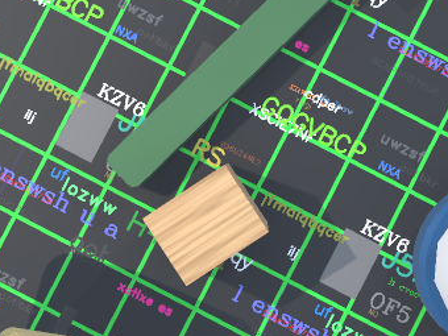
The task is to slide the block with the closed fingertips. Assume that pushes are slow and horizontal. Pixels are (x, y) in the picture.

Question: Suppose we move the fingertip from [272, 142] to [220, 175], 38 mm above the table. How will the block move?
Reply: It slides, and turns counterclockwise by about 25° (seen from above).
